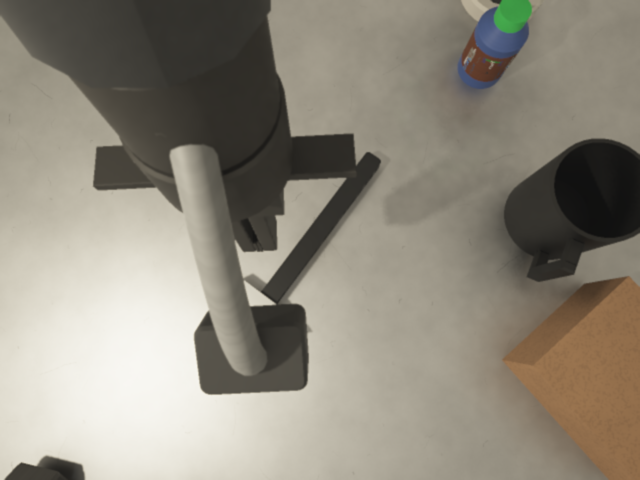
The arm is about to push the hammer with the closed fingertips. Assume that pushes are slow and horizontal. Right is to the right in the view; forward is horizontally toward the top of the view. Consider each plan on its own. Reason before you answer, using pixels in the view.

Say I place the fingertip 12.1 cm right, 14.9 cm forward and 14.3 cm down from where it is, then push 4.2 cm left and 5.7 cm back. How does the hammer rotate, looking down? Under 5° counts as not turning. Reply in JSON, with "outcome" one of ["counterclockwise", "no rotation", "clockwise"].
Center of mass: (268, 294)
Path: (399, 119) to (359, 172)
The line of the push goes through the center of mass.
That leaves almost no lever to turn it.
Answer: {"outcome": "no rotation"}

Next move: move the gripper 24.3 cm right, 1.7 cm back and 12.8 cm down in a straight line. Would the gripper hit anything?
Path of the gripper's tip: (260, 236) to (539, 279)
Height above the table: 15.4 cm to 2.5 cm
After 25.2 cm, a finger hits the mug at (543, 272).
Answer: Yes

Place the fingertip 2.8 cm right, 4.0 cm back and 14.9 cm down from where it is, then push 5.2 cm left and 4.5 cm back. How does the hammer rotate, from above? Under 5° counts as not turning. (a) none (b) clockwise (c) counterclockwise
Center of mass: (268, 294)
Path: (308, 306) to (253, 354)
Looking along the push, its line passes 3.3 cm left of the center of mass.
Pushing on the left turns it clockwise.
Answer: b

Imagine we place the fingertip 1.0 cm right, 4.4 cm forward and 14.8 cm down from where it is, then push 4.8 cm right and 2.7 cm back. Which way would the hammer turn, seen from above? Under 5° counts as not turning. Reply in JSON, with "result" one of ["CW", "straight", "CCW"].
Center of mass: (268, 294)
Path: (290, 220) to (339, 247)
Looking along the push, its line passes 7.4 cm left of the center of mass.
Pushing on the left turns it clockwise.
Answer: {"result": "CW"}

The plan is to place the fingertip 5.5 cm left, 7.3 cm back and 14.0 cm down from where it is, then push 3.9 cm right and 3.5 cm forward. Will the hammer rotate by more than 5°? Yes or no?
Center of mass: (268, 294)
Path: (219, 340) to (261, 303)
Looking along the push, its line passes 0.3 cm right of the center of mass.
That leaves almost no lever to turn it.
Answer: No

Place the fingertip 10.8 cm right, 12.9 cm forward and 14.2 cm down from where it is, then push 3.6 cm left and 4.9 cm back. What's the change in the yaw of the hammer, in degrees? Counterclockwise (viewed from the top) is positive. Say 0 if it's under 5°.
Center of mass: (268, 294)
Path: (387, 137) to (352, 183)
Looking along the push, its line passes 0.1 cm left of the center of mass.
That leaves almost no lever to turn it.
Answer: 0
